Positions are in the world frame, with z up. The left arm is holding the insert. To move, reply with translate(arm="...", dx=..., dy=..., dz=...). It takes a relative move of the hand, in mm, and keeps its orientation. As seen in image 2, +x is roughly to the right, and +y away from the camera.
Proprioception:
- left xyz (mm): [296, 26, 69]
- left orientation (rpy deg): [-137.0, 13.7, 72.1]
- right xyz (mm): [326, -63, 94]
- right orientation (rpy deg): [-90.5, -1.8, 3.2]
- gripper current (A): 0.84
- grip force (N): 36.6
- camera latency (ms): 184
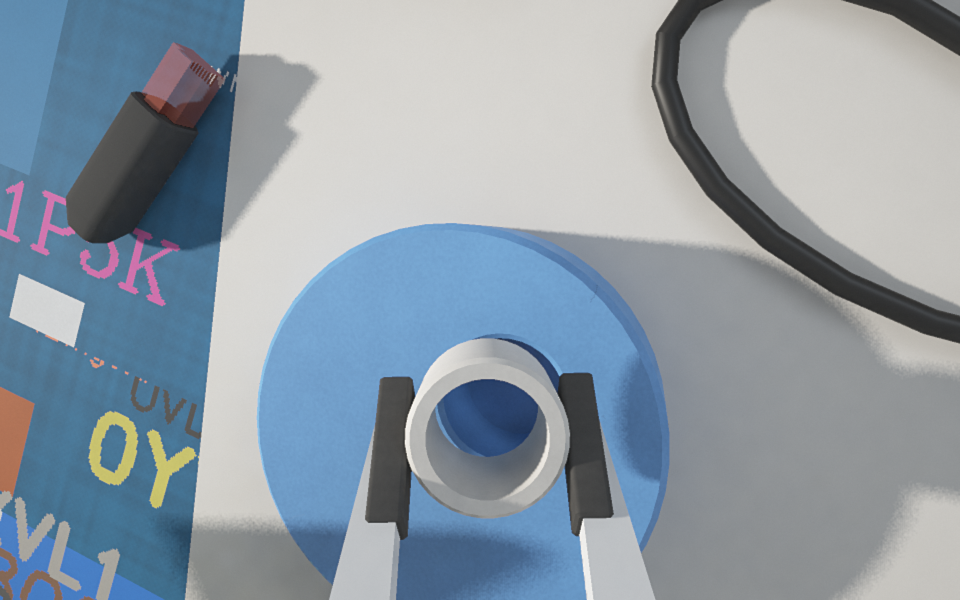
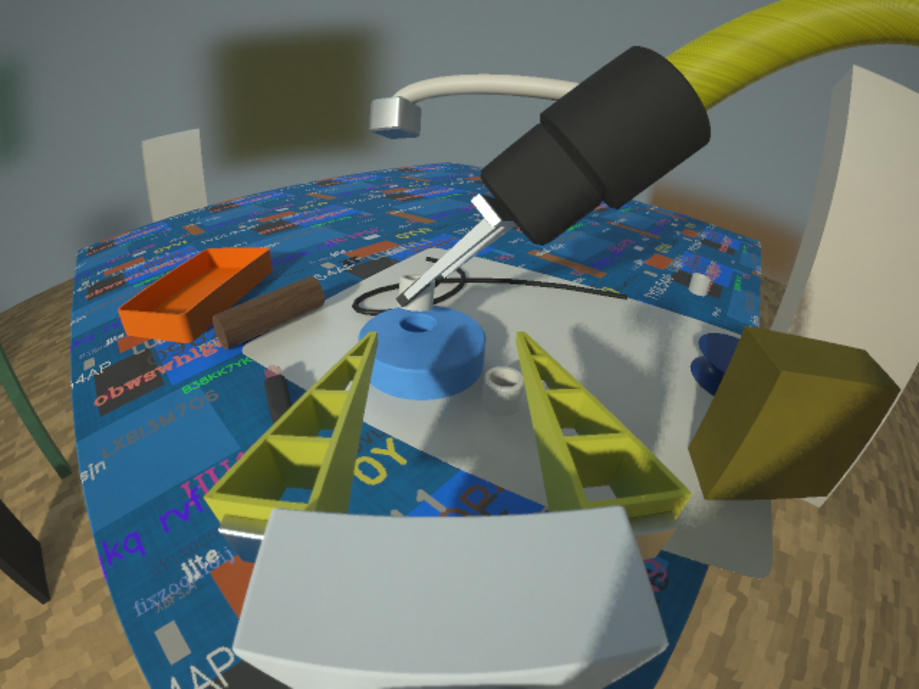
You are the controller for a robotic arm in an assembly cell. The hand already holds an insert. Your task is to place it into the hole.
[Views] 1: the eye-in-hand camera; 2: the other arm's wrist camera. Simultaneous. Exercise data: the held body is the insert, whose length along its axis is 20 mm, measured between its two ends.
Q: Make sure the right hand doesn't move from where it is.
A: translate(arm="right", dx=0, dy=0, dz=0)
